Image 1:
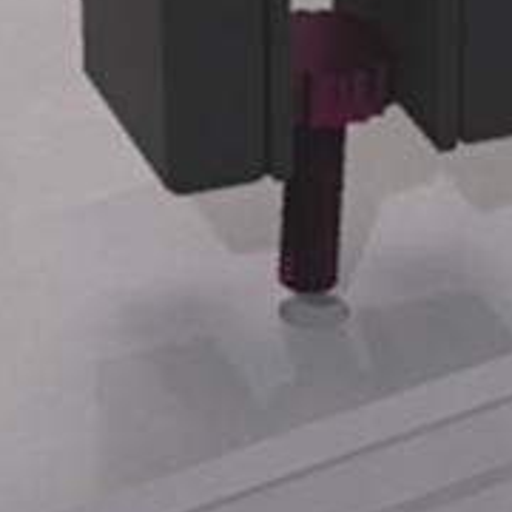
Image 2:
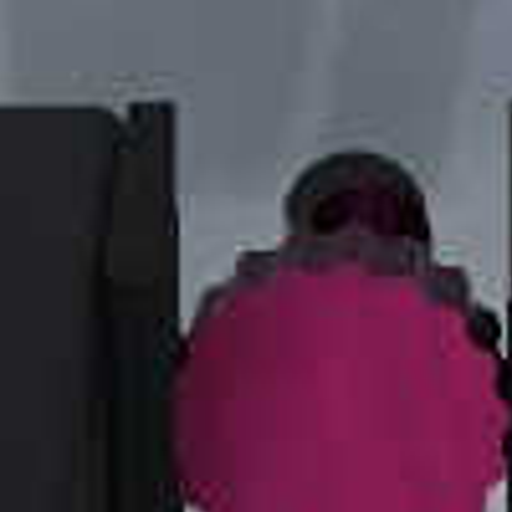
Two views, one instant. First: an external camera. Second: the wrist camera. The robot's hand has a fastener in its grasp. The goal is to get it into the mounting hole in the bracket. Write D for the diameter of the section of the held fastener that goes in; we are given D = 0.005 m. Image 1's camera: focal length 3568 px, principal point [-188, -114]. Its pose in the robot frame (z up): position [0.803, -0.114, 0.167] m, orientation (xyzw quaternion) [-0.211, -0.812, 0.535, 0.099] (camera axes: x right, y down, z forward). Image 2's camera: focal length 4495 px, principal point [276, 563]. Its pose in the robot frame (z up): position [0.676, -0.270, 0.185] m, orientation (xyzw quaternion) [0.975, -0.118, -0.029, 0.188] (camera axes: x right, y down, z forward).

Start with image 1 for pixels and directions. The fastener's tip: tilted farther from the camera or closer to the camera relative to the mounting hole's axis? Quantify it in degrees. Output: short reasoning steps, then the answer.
If it were straight, the fastener would be seen about 59° from end-on
It's seen about 60° from end-on
Its rear end leans 60 - 59 = 1° farther from the camera, so its tip points closer to the camera
So: 1° closer
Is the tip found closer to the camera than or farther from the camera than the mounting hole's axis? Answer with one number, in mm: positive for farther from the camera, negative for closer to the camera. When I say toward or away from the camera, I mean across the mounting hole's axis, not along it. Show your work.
Image 1: tip at [307, 280], mounting hole at [313, 310]
Image 2: tip at [370, 240], mounting hole at [355, 220]
Let g be the gap along the axis, d the offset away from image 1's camera, and s the offset to the right in image 1
s ≈ -0.5 mm
In image 1 it looks 2.4 mm out along the axis: 0.86 g + 0.52 d = 2.4
In image 2 it looks 0.8 mm out along the axis: 0.3 g + 0.89 d - 0.34 s = 0.8
Solving: g = 3.0 mm, d = -0.3 mm
So: -0.3
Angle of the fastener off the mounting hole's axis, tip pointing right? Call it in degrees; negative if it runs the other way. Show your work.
Tip at [307, 280]
20 mm back along its center line: [320, 56]
If it were straight, that would be at [305, 58]
The difference has a component of 15.0 px right
At about 12.98 px/mm, that's 15.0 / 12.98 = 1.2 mm
Its rear end leans asin(1.2 / 20) = 3° that way, so its tip points left
So: -3
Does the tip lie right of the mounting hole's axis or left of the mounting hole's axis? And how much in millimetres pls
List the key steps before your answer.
Tip at [307, 280], mounting hole at [313, 310]
Gap along the axis ≈ 3.0 mm
Pushed straight in, it lands at [307, 313]
Its miss has a component of 6.1 px left
Scale that way ≈ 12.55 px/mm
Offset = 6.1 / 12.55 = 0.5 mm
So: 0.5 mm left
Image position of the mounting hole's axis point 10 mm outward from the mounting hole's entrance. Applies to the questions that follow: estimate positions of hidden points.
[313, 202]
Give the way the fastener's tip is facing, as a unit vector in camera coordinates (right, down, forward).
[0.01, 0.92, 0.40]
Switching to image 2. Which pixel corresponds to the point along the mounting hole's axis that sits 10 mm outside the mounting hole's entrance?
[356, 302]
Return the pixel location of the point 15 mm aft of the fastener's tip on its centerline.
[347, 368]
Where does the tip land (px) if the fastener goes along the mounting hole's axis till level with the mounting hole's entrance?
[369, 217]
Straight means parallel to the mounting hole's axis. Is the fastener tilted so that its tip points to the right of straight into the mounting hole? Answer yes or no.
yes
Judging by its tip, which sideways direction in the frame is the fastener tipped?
Right
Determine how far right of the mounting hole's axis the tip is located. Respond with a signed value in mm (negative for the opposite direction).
0.6
